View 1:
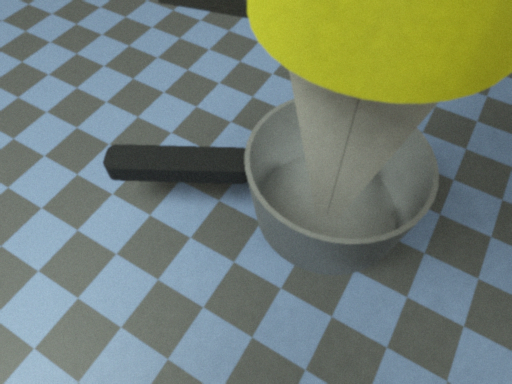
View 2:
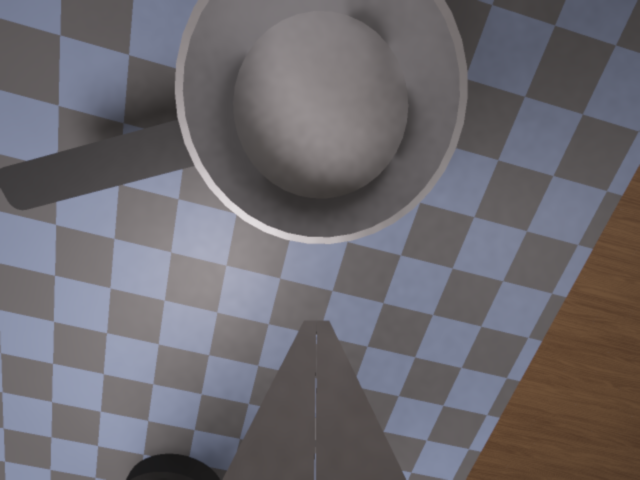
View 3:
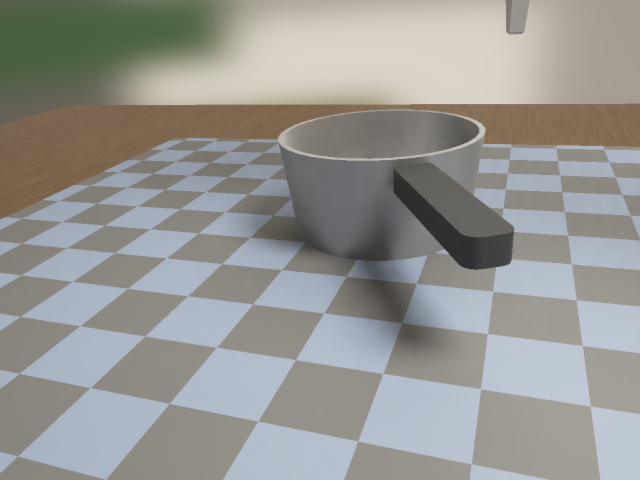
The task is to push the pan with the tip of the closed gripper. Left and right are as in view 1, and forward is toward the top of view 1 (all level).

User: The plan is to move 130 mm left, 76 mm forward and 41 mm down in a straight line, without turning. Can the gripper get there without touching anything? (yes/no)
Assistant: yes
